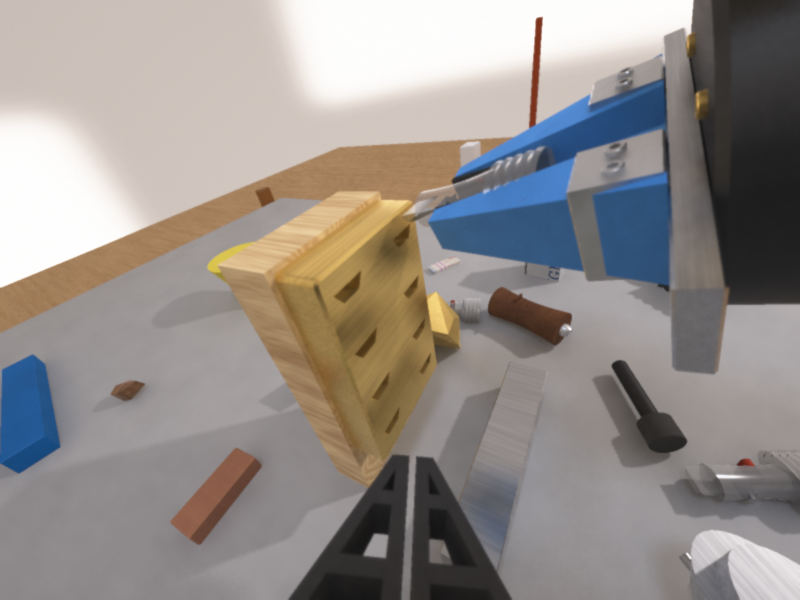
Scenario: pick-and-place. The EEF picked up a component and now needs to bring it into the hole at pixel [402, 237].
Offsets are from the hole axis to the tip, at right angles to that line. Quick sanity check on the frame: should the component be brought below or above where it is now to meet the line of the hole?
Below
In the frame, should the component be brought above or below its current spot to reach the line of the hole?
Below
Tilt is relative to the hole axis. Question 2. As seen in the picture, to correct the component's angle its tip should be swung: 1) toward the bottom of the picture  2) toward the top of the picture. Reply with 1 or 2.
2
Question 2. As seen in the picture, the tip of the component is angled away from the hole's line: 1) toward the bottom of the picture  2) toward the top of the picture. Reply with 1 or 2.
1
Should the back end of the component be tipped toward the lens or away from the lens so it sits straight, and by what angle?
Away from the lens, 11.4°
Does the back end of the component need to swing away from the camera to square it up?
Yes
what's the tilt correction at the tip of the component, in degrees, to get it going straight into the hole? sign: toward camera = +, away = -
+11.4°
